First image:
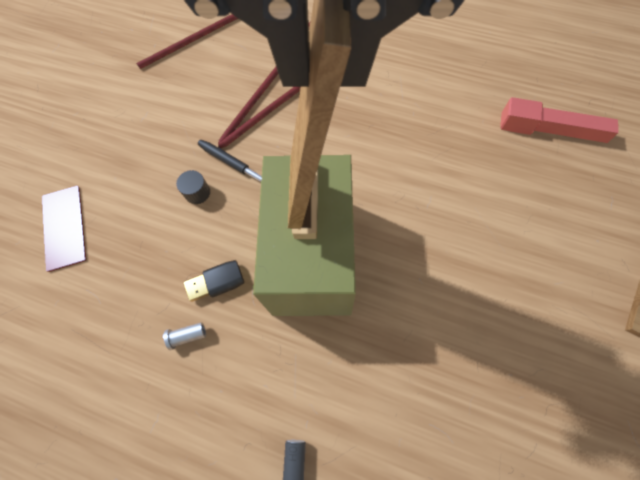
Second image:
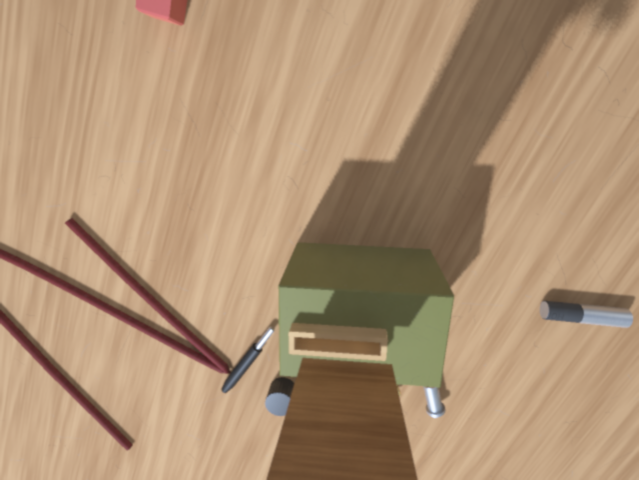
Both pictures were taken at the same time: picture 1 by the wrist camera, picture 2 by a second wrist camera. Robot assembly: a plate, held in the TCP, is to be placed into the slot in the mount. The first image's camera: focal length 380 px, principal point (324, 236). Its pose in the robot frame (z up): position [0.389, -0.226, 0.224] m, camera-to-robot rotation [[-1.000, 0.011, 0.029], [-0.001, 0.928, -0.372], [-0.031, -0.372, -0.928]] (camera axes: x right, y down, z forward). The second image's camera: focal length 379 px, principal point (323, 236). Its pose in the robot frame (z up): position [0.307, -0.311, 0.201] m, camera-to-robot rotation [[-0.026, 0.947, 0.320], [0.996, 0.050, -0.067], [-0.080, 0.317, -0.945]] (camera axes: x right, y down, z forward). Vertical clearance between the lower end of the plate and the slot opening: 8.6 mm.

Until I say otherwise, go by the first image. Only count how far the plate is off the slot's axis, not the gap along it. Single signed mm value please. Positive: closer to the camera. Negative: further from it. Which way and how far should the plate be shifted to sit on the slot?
-3.5

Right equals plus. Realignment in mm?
4.4 mm

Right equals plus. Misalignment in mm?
-4.4 mm

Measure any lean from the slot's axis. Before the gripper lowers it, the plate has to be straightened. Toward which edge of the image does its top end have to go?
Left

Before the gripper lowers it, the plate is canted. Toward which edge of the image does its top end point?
Right

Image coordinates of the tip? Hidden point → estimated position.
(295, 192)

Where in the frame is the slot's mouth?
(305, 193)

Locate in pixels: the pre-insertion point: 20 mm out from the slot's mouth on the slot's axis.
(301, 171)

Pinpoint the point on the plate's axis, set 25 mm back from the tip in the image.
(301, 162)

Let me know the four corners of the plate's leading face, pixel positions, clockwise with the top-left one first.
(290, 158), (302, 159), (300, 229), (287, 228)

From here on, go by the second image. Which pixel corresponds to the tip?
(346, 367)

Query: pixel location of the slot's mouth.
(337, 346)

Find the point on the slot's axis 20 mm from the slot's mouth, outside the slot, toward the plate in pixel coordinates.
(334, 377)

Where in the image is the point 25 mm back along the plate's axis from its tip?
(345, 401)

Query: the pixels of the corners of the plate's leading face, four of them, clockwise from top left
(302, 357), (392, 363), (391, 377), (301, 370)

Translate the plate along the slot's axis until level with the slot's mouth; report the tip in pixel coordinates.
(347, 354)

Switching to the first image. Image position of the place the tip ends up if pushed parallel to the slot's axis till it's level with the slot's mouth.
(297, 201)
